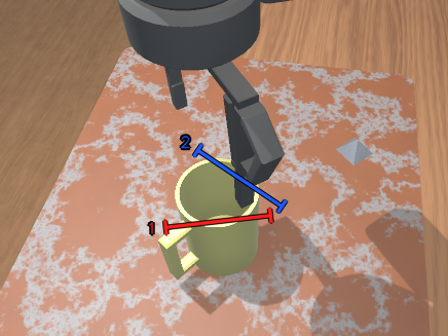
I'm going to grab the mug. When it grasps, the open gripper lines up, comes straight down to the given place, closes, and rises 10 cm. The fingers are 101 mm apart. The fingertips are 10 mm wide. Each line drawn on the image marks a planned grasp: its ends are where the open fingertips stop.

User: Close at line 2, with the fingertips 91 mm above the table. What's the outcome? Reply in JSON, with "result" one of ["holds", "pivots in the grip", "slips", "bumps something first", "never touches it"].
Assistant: {"result": "slips"}
